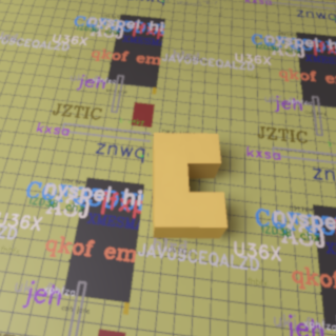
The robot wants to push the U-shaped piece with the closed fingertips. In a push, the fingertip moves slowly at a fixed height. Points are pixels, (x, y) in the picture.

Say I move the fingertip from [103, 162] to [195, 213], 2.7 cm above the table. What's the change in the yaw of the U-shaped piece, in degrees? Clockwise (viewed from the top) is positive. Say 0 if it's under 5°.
-38
